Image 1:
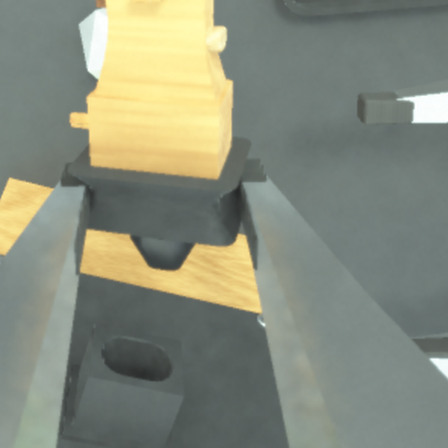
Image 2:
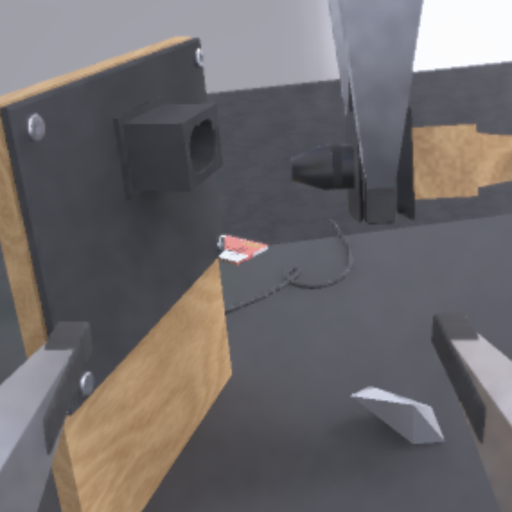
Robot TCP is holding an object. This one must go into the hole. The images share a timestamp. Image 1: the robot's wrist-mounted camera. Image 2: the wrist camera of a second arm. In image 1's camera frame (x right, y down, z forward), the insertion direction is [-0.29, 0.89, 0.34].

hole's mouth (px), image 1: (137,357)
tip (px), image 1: (164,262)
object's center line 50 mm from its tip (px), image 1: (161,63)
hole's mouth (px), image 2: (203,145)
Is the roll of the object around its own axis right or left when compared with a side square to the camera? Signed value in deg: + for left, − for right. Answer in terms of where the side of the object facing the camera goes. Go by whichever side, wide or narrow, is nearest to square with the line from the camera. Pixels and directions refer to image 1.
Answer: 15
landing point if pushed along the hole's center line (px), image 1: (137,339)
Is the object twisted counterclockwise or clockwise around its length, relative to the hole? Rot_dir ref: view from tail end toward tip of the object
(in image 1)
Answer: clockwise
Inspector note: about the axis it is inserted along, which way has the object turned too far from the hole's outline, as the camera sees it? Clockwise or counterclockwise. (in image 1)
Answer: clockwise
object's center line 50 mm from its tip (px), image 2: (486,159)
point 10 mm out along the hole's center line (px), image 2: (239,145)
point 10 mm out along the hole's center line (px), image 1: (149,325)
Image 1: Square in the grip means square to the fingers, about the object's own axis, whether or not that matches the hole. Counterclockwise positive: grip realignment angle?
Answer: +16°
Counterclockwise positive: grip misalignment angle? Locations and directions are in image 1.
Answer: -16°
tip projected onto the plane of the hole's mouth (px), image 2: (206,168)
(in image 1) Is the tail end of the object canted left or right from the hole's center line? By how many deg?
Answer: left, 17°
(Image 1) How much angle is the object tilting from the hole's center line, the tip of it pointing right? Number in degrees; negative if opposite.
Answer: 17
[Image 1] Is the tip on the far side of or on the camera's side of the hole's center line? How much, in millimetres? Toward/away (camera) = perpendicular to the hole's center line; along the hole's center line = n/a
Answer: far side, 6 mm
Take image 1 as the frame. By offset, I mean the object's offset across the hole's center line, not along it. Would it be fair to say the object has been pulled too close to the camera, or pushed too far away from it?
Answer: pushed
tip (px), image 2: (291,169)
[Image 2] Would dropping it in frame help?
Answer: No
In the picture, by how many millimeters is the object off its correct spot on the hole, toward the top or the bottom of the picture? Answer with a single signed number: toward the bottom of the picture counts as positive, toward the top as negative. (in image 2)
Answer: +6 mm
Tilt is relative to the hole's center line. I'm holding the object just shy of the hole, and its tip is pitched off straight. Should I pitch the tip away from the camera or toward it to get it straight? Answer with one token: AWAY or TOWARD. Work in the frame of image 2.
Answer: AWAY
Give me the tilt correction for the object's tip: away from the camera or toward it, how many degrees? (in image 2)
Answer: Away from the camera, 17°
